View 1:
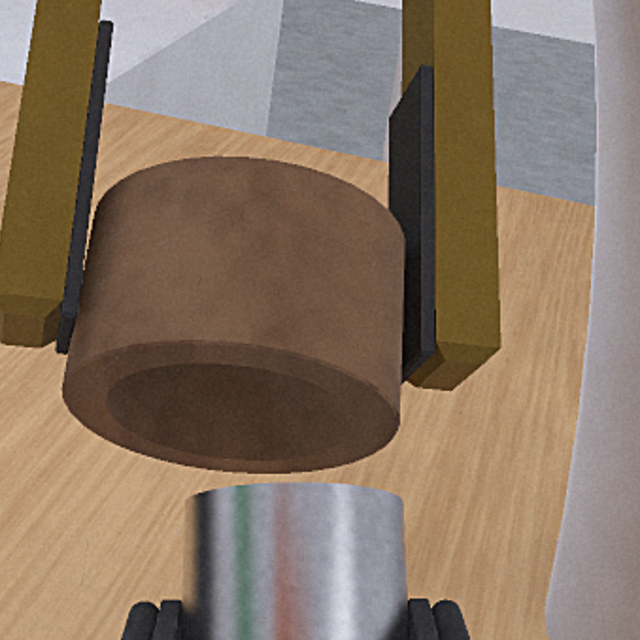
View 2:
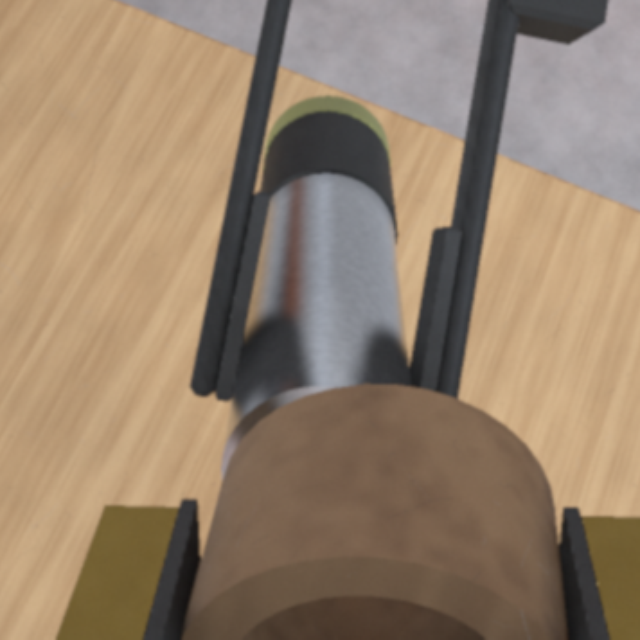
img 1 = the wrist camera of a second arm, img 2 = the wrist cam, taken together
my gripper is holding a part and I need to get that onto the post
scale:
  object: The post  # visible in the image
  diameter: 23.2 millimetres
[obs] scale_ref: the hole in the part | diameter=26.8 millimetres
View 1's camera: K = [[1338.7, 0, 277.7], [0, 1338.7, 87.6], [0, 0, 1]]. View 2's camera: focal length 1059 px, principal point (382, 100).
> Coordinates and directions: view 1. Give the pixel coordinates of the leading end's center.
(230, 415)

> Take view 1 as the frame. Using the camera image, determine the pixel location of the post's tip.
(294, 504)

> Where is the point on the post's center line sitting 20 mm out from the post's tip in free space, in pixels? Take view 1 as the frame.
(292, 321)

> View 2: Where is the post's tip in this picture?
(321, 470)

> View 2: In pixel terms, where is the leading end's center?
(386, 511)

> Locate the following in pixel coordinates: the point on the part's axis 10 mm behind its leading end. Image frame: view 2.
(380, 590)

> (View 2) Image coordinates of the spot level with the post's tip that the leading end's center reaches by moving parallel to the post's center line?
(383, 458)

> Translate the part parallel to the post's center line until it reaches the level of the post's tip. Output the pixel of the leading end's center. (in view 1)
(228, 499)

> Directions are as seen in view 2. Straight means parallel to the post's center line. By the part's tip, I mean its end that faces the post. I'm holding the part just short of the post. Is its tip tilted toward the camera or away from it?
Toward the camera.

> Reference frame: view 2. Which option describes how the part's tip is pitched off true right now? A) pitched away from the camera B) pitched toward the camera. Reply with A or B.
B

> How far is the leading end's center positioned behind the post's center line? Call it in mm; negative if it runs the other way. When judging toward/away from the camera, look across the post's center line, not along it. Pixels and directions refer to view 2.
-1.4

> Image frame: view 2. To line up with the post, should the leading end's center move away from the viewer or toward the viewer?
Away

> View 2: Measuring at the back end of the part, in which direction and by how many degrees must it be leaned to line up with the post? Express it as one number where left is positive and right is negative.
-6°

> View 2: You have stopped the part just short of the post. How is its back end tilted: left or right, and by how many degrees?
Left, 6°
